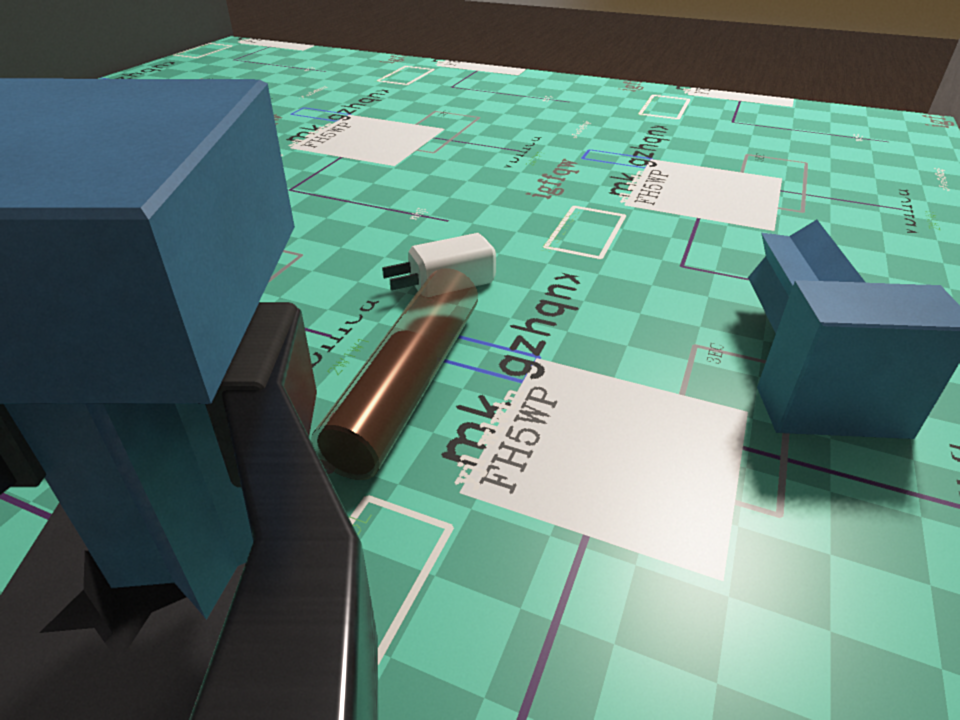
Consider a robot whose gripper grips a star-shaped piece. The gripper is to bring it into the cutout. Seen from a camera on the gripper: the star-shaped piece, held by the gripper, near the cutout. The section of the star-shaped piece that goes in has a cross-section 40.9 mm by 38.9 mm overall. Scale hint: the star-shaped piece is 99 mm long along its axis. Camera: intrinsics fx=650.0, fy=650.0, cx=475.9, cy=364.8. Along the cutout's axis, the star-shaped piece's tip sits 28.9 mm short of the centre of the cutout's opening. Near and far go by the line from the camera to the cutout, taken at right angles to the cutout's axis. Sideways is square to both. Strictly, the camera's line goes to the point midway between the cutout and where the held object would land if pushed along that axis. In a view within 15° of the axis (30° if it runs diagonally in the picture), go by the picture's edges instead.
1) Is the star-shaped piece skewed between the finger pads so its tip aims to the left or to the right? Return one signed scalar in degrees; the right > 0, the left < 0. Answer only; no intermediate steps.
-0.1

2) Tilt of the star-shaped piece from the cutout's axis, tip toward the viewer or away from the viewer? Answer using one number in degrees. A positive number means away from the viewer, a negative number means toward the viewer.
0.1

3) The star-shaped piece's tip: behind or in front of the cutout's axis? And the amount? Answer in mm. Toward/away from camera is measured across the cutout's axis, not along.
23.9 mm in front

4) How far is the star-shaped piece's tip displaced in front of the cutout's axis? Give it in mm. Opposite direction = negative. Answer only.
23.9

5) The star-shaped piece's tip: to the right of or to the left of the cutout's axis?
right

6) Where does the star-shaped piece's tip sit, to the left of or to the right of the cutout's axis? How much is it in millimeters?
20.9 mm right
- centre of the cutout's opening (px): [126, 589]
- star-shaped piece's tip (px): [206, 541]
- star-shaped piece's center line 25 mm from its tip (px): [177, 471]
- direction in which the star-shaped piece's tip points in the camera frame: [0.00, 0.78, 0.62]
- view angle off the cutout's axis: 41.1°
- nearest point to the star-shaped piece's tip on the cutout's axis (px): [87, 523]
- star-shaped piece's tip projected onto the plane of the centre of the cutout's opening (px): [234, 606]
